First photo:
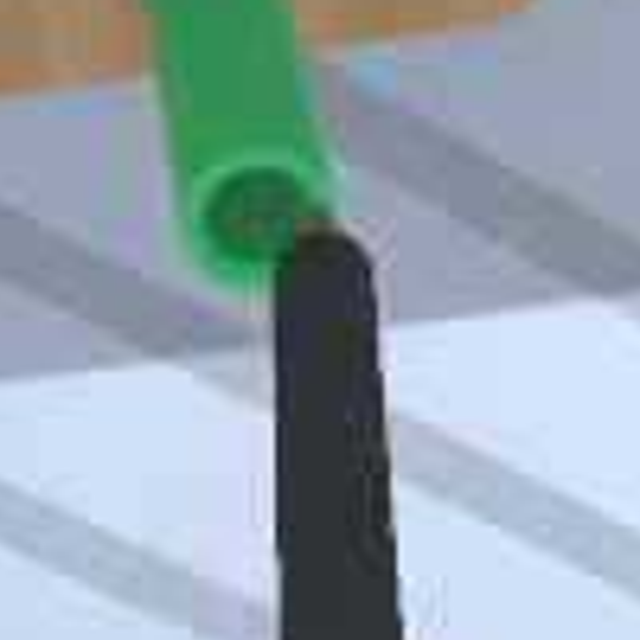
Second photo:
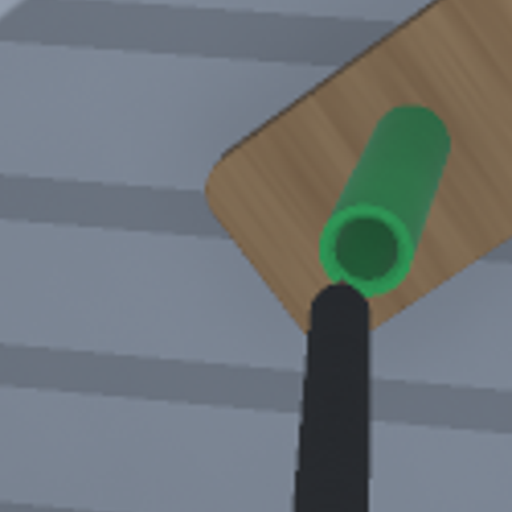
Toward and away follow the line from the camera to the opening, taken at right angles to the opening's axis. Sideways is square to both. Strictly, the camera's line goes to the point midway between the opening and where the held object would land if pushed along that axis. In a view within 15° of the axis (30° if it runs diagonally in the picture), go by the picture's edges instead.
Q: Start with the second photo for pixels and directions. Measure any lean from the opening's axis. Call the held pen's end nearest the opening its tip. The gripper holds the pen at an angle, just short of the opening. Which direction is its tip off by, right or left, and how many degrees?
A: Left, 7 degrees

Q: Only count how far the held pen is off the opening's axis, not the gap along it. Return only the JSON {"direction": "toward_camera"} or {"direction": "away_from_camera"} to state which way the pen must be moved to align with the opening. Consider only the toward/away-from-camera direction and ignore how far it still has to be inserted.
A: {"direction": "toward_camera"}

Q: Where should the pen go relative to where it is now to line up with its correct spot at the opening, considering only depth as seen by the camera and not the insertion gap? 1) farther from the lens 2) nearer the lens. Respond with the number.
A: 2

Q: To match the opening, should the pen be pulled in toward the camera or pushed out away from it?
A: Pulled in

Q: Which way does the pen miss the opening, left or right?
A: left

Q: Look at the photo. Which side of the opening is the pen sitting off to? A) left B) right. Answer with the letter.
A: A
